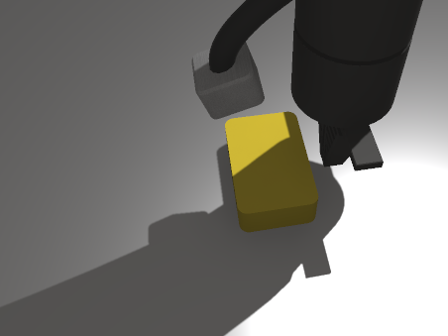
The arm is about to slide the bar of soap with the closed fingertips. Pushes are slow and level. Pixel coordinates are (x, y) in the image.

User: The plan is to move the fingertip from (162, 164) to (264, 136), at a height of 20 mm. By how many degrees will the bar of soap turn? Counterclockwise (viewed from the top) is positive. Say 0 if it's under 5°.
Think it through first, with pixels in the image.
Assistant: In the image, it goes mostly right.
The center of mass is at (269, 168). Projected to the push's height, it's at (269, 163).
The push's line passes above the center of mass.
Pushing right, above the center of mass, turns it clockwise.
Answer: -32
